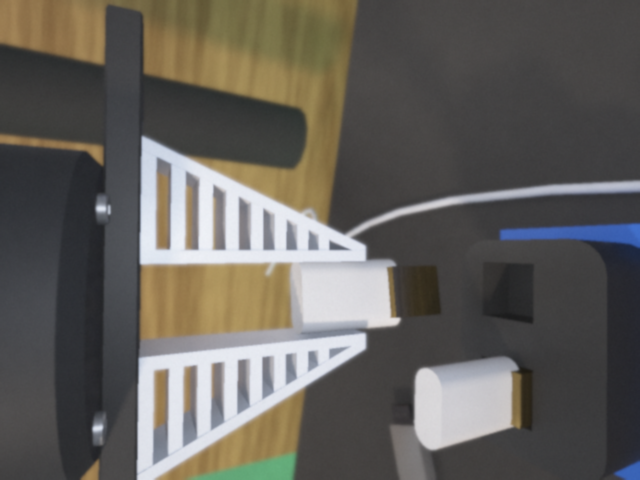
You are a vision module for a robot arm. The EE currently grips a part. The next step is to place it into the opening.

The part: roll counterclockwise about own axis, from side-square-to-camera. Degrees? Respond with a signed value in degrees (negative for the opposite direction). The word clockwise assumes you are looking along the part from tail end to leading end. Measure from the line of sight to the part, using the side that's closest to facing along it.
+0.1
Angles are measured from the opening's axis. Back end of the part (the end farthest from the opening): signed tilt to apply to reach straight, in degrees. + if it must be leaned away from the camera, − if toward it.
-5.0°
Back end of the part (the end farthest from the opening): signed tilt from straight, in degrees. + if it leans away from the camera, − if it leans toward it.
5.0°
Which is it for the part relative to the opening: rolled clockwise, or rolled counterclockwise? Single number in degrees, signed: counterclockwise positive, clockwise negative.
+7.7
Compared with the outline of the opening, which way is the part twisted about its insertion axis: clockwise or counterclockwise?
It's twisted counterclockwise.
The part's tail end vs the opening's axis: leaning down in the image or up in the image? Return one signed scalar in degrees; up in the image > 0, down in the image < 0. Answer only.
-1.0
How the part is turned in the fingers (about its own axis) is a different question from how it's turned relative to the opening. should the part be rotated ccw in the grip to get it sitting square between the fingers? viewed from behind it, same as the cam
no
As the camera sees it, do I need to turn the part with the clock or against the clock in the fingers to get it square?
with
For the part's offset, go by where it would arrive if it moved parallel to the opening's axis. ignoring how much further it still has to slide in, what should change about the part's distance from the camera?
make it closer
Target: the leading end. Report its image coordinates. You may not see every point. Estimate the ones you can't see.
(424, 290)
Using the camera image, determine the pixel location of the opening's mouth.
(506, 290)
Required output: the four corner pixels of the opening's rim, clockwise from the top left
(483, 261), (533, 263), (533, 324), (482, 314)
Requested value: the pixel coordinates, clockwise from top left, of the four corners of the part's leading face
(409, 270), (436, 266), (441, 313), (412, 312)
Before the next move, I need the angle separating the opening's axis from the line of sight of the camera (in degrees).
35.9°
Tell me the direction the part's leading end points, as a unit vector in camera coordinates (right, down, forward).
[0.91, 0.01, 0.40]
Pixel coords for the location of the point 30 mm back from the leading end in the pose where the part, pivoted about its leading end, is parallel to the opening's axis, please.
(324, 293)
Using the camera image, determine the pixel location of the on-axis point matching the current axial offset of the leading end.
(470, 292)
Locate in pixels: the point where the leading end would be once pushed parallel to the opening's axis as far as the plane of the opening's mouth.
(458, 289)
